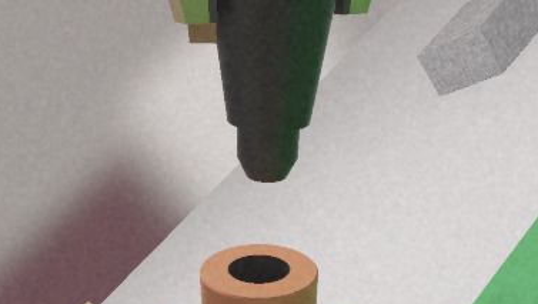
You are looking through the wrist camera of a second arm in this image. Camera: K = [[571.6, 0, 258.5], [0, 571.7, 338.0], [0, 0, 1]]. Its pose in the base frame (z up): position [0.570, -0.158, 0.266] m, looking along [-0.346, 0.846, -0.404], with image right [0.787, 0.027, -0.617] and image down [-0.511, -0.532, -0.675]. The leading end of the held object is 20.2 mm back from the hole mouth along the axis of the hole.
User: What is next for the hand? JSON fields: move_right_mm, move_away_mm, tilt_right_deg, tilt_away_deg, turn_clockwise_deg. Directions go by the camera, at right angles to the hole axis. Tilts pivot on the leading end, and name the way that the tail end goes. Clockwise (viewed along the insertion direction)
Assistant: {"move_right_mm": -1.5, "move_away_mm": -0.8, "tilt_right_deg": -2, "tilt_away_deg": 1, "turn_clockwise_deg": 0}

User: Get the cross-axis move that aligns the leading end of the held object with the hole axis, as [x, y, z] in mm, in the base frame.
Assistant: [-1.2, -0.8, 0.9]

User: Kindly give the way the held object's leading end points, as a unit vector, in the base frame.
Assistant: [-0.64, 0.06, -0.77]

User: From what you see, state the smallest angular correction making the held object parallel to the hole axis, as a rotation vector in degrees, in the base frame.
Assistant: [-1, -2, 1]
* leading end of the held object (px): [266, 175]
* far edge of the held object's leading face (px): [266, 168]
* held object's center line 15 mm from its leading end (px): [269, 94]
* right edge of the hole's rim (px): [290, 268]
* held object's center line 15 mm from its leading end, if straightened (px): [267, 94]
